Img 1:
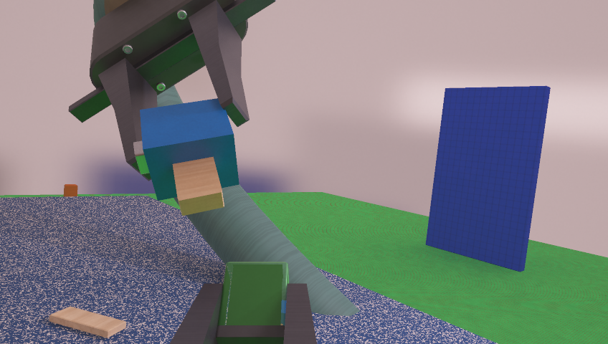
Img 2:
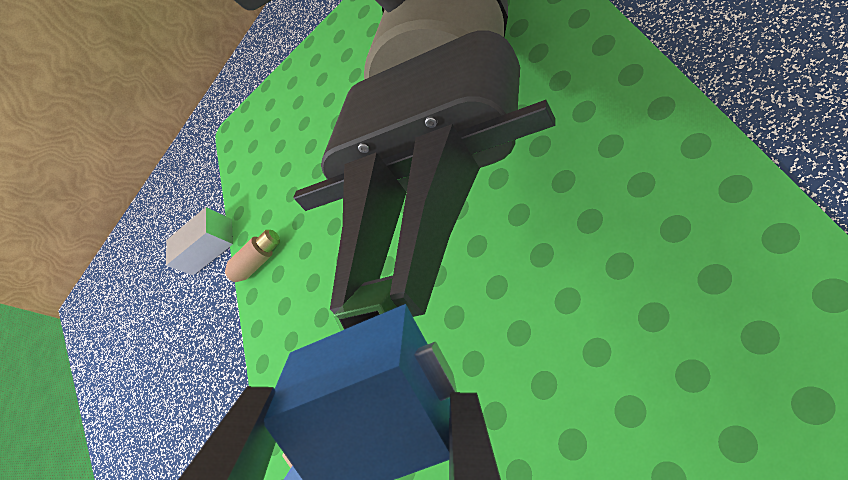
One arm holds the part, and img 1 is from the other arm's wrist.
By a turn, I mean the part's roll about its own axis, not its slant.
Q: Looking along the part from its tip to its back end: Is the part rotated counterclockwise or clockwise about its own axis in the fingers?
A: Clockwise
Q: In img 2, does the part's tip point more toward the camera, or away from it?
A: Away
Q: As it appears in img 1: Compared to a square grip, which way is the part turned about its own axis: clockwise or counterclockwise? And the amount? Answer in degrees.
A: 27° clockwise
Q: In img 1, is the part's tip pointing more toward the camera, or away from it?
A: Toward
